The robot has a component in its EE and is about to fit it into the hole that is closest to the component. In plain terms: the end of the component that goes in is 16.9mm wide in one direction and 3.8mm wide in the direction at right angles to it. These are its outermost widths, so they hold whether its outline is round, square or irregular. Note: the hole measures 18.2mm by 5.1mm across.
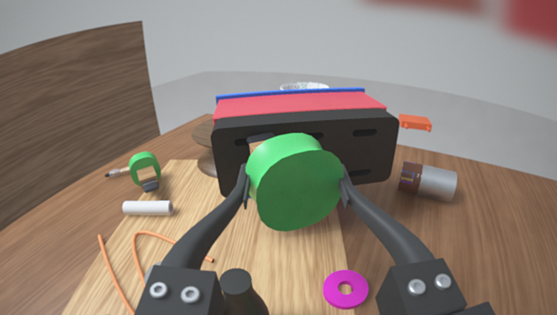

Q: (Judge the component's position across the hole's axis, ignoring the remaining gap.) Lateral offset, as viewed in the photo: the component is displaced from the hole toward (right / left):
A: Right

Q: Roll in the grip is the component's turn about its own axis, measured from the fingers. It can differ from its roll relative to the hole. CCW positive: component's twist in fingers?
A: +3.9°

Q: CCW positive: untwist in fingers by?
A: -3.9°

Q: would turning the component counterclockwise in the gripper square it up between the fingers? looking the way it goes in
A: no

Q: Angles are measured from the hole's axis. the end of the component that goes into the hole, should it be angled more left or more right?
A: right

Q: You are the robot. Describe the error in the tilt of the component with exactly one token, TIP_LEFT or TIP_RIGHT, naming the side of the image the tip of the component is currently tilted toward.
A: TIP_LEFT

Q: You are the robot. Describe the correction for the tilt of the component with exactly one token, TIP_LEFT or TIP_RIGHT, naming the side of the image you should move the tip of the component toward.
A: TIP_RIGHT

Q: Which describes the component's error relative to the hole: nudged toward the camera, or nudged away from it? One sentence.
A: It's nudged toward the camera.

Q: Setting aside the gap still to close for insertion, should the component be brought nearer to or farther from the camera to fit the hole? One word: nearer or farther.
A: farther

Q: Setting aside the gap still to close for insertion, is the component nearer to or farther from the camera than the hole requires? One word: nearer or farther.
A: nearer
